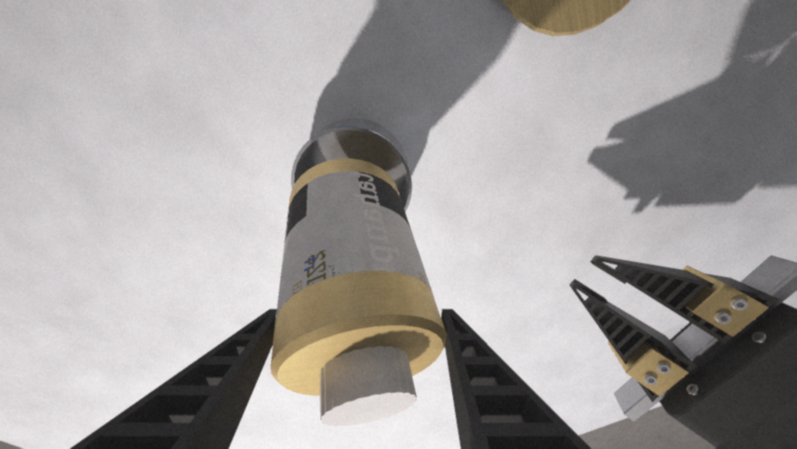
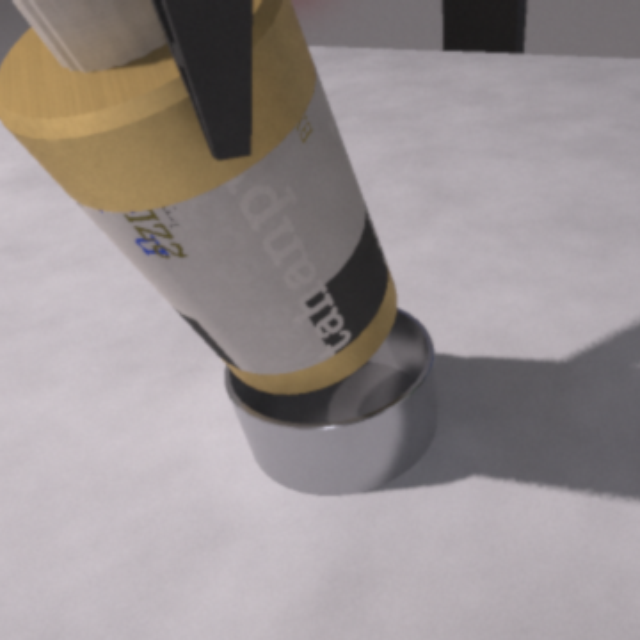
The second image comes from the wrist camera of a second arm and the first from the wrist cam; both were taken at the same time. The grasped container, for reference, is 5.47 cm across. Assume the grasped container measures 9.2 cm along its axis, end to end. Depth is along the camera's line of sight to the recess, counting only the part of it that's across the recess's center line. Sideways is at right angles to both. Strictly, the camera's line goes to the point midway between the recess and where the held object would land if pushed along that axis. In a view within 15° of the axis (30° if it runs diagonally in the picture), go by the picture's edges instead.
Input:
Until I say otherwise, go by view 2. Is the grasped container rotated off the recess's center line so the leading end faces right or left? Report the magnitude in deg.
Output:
Right, 12.9°

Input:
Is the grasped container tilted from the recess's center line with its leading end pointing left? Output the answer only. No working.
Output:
No

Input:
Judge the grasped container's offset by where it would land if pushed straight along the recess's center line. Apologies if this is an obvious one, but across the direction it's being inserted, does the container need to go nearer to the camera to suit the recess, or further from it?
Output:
nearer

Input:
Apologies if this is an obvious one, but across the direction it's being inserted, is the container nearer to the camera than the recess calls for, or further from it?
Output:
further

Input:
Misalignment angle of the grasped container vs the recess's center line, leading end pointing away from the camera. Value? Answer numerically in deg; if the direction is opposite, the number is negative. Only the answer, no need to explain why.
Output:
13.8

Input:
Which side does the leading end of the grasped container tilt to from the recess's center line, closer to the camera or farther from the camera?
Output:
Farther
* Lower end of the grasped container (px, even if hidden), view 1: (346, 203)
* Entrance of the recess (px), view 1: (352, 189)
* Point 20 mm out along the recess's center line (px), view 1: (347, 203)
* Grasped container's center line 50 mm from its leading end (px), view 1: (355, 285)
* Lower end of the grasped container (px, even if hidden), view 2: (310, 319)
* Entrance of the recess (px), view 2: (329, 354)
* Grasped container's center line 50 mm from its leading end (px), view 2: (223, 175)
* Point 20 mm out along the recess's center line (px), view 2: (317, 299)
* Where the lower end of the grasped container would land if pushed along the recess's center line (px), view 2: (319, 354)
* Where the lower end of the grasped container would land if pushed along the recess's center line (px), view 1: (349, 194)
